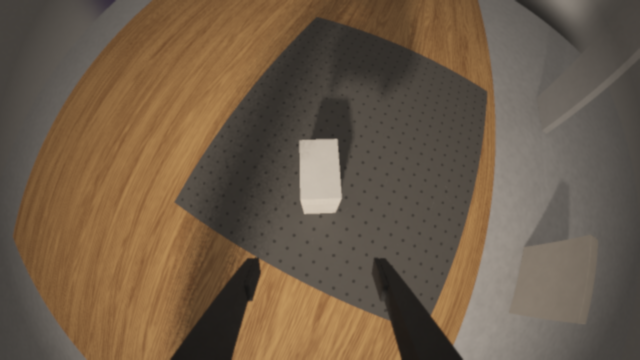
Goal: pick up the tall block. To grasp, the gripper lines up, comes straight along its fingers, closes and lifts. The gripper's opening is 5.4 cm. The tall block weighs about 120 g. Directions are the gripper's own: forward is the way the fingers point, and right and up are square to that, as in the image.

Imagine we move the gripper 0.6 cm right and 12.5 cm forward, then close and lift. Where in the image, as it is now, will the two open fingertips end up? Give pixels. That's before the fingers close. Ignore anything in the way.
(294, 185) and (350, 185)

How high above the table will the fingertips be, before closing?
4.6 cm

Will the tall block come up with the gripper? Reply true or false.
true
